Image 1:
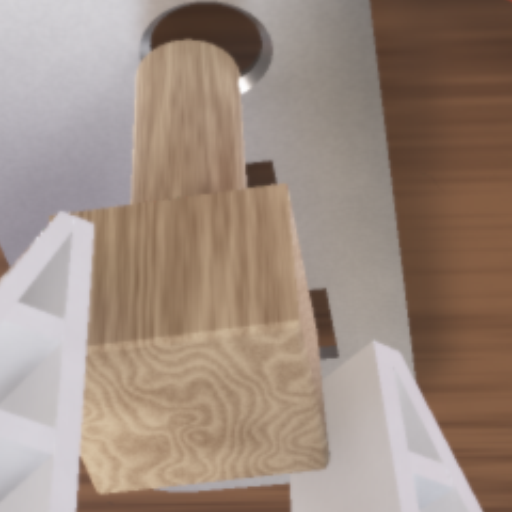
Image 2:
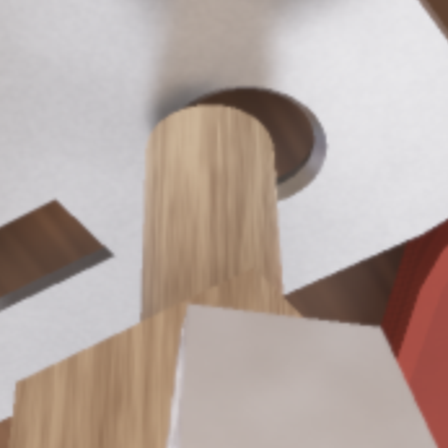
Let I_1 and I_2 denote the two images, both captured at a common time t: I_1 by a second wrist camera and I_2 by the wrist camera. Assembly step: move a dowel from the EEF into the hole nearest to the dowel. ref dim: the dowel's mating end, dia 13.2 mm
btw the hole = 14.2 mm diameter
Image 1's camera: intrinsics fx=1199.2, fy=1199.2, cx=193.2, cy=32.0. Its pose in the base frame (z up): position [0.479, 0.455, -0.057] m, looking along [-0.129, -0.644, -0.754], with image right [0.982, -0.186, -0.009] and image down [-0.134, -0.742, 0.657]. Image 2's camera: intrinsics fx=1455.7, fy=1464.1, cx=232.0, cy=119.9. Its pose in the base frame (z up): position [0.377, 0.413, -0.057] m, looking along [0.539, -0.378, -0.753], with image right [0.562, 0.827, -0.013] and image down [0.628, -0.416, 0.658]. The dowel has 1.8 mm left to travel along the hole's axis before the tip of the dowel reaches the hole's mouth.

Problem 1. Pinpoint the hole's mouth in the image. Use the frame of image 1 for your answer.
[206, 52]
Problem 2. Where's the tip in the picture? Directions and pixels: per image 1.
[187, 80]
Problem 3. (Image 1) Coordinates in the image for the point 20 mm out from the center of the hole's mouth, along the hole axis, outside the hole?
[205, 170]
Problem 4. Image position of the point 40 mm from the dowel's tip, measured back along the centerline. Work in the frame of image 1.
[190, 343]
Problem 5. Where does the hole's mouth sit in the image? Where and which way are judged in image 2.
[246, 148]
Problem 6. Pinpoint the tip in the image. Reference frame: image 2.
[209, 153]
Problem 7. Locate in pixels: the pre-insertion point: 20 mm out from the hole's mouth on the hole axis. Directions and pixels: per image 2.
[244, 293]
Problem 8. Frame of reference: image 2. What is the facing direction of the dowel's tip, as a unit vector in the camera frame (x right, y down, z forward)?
[-0.03, -0.66, 0.75]
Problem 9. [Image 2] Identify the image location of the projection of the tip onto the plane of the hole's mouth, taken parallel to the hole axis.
[209, 142]
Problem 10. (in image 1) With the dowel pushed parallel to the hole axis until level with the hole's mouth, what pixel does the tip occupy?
[188, 70]
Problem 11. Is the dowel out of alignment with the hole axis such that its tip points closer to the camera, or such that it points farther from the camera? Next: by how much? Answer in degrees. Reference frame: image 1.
Farther, 2 deg
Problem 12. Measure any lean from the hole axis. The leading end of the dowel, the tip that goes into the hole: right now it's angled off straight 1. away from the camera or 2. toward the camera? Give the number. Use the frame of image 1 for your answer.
1
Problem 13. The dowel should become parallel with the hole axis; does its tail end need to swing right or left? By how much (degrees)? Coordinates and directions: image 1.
Left, 1 deg
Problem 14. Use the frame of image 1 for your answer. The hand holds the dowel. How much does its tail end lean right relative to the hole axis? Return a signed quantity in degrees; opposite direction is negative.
1
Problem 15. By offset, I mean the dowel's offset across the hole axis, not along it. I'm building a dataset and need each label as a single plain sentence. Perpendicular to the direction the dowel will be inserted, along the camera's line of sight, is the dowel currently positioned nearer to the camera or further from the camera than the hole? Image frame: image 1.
It is positioned further from the camera.
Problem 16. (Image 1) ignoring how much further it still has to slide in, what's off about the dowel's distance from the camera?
it's too far
